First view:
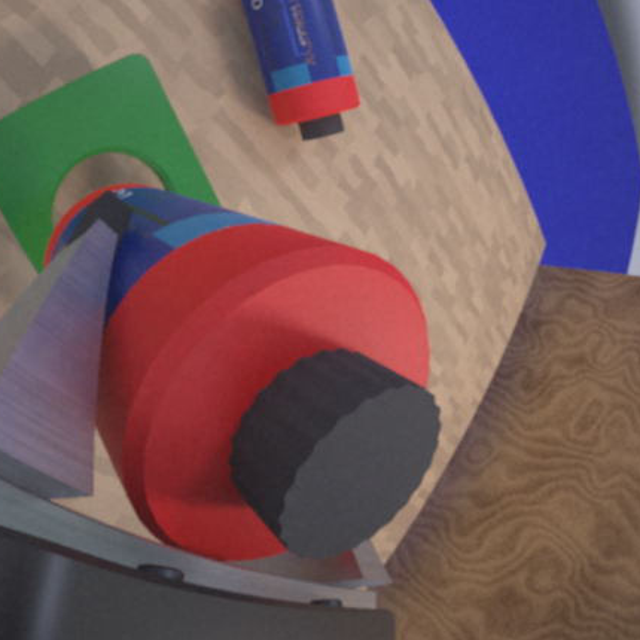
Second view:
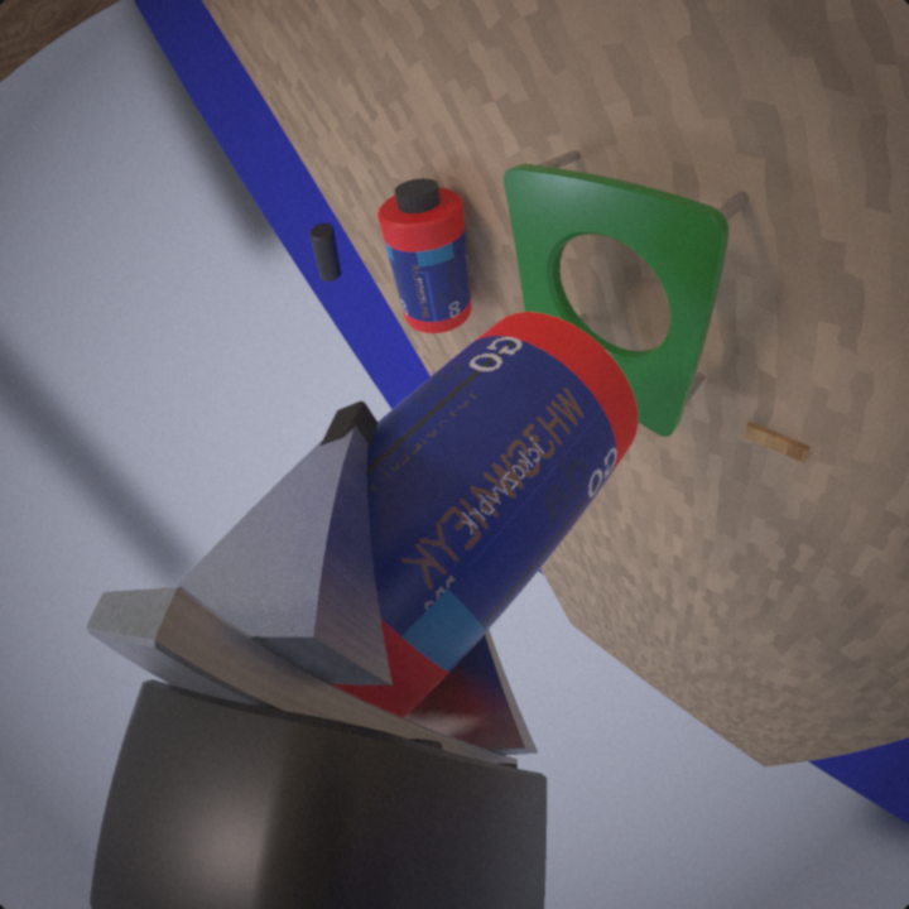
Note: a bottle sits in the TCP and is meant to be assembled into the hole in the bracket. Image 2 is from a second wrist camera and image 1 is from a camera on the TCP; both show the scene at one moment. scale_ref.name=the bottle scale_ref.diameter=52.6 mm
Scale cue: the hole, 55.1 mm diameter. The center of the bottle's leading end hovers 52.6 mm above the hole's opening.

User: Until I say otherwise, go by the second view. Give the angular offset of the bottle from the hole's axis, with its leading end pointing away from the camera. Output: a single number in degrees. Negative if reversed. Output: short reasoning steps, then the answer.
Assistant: If it were straight, the bottle would be seen about 59° from end-on
It's seen about 52° from end-on
Its tail end leans 59 - 52 = 7° toward the camera, so its leading end points away from the camera
=> 7
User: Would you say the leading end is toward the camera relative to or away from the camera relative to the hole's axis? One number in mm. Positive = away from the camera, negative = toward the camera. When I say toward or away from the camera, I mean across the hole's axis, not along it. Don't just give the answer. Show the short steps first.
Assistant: The second view: leading end at (559, 388), hole at (605, 301)
The first view: leading end at (126, 267), hole at (116, 216)
Let g be the gap along the axis, d the offset away from the second view's camera, and s the offset downward in the second view
s ≈ 11.6 mm
In the second view it looks 26.7 mm out along the axis: 0.72 g + 0.7 d - 0.03 s = 26.7
In the first view it looks 15.6 mm across the axis (down is positive): -1.0 d + 0.04 s = 15.6
Solving: g = 52.3 mm, d = -15.1 mm
=> -15.1
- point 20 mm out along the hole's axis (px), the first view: (131, 217)
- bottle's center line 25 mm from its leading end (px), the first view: (150, 290)
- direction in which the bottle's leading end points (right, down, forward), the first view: [-0.50, -0.19, 0.85]
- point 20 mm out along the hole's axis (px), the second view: (575, 326)
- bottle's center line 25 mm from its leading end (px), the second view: (507, 444)
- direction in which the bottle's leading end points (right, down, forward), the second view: [0.67, -0.66, 0.35]
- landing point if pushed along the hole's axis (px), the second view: (646, 305)
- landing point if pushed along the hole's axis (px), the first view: (89, 251)
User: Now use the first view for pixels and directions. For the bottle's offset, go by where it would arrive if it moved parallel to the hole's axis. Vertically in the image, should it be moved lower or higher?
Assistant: Higher
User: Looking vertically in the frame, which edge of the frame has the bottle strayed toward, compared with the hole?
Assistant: The bottom edge
